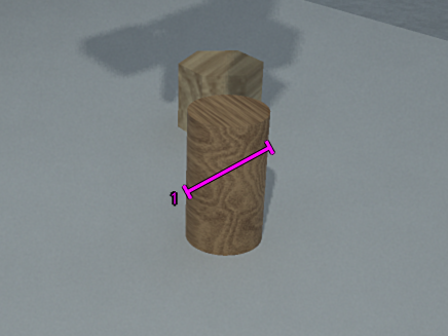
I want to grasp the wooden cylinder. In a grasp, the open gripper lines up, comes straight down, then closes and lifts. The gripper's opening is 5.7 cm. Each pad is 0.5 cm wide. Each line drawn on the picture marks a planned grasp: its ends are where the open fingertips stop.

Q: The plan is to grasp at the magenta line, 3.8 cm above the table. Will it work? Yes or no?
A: Yes
